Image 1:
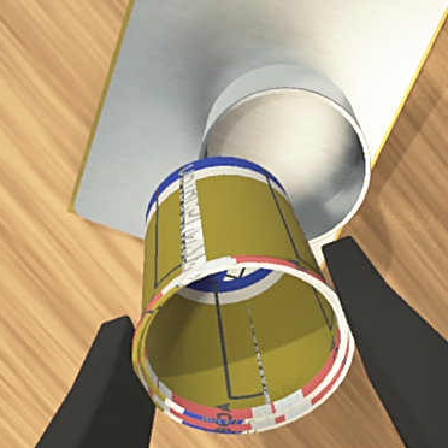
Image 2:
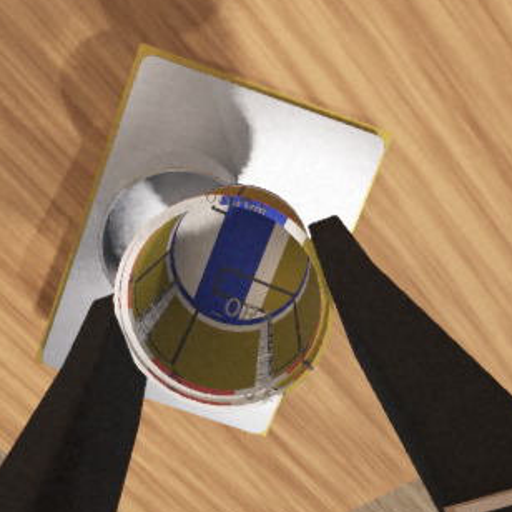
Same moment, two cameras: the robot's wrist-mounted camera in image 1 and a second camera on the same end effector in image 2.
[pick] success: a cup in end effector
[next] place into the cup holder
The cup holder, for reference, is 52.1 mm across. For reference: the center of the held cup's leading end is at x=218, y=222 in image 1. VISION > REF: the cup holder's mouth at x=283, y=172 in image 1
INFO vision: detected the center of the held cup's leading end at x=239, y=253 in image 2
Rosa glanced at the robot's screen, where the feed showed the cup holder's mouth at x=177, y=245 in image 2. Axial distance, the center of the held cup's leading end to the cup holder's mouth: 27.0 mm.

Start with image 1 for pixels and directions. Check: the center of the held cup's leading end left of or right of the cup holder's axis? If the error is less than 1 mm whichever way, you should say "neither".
Left
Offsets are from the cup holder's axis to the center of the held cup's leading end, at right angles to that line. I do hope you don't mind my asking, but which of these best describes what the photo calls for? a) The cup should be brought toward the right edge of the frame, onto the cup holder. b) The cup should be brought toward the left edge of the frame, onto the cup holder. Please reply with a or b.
a
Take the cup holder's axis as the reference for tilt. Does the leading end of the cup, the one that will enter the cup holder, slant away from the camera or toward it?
toward
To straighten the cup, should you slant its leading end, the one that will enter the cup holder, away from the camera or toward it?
away
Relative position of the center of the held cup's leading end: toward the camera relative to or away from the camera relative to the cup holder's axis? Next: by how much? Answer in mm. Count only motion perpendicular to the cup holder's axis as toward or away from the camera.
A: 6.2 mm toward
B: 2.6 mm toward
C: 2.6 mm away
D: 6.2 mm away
D
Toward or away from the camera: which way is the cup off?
Away from the camera
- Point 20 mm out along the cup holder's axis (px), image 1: x=284, y=195
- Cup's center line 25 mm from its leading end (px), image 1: x=228, y=271
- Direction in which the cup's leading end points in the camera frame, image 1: [-0.06, -0.50, 0.87]
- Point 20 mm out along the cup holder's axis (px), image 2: x=177, y=264
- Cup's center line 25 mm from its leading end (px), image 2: x=233, y=272
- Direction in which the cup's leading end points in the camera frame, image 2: [0.16, -0.11, 0.98]
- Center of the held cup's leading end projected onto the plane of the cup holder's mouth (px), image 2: x=233, y=229
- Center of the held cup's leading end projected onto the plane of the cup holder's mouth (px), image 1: x=223, y=187
